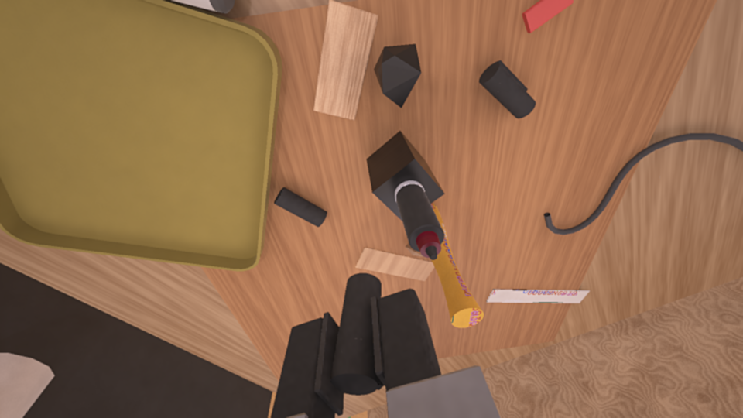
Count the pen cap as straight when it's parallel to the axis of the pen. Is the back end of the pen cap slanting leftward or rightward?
It slants leftward.
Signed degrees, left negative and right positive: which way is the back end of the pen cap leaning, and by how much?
-8°
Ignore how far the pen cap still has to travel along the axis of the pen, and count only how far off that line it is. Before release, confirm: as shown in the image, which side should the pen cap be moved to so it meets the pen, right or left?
Right
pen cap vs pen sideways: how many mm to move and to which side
32 mm, right
